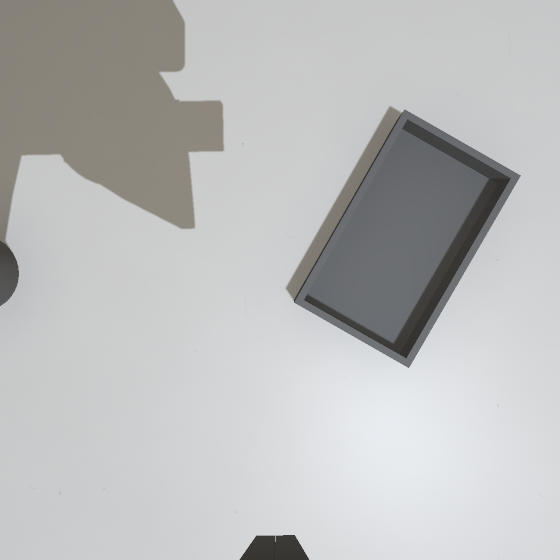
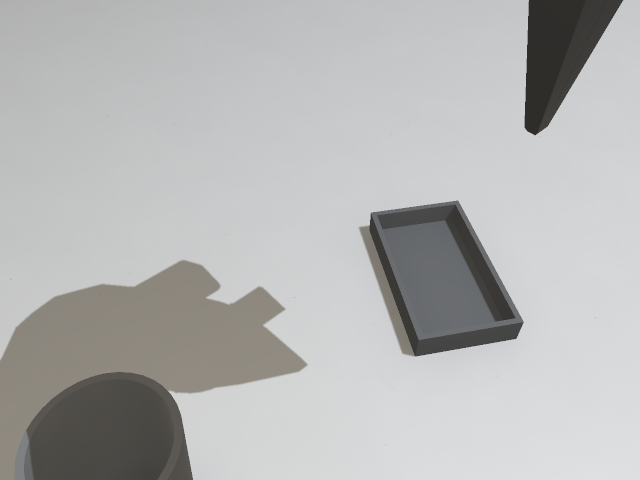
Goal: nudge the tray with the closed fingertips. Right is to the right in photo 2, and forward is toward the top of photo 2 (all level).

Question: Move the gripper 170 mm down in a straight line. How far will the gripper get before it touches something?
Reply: All the way
